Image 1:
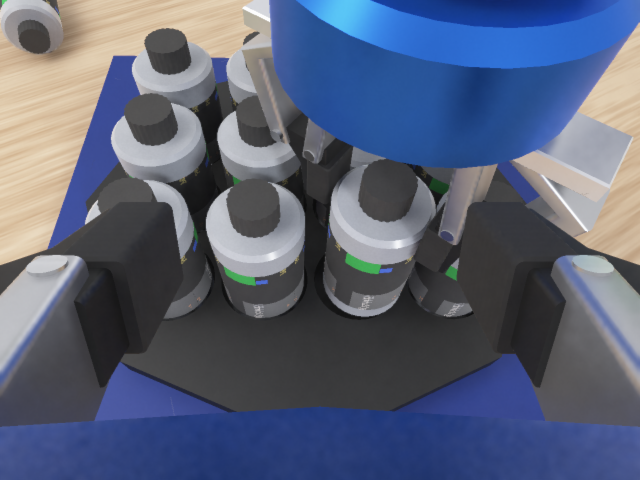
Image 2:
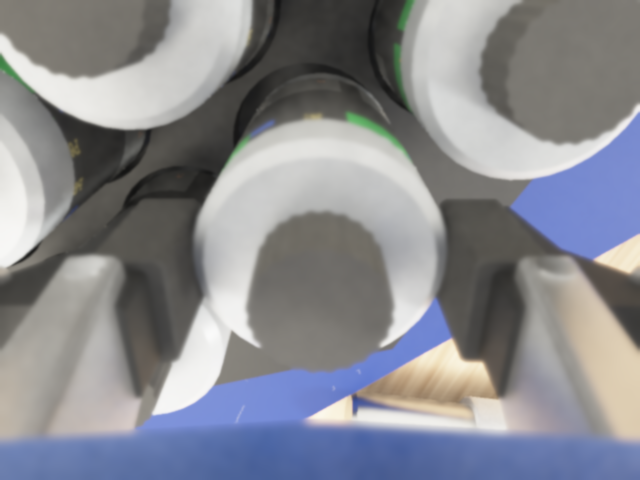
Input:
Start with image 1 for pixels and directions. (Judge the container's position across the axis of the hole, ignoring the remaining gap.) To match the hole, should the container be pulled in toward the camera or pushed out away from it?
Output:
Pushed out

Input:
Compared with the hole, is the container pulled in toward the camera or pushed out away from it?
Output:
Pulled in

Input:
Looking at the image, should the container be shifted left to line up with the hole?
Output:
Yes
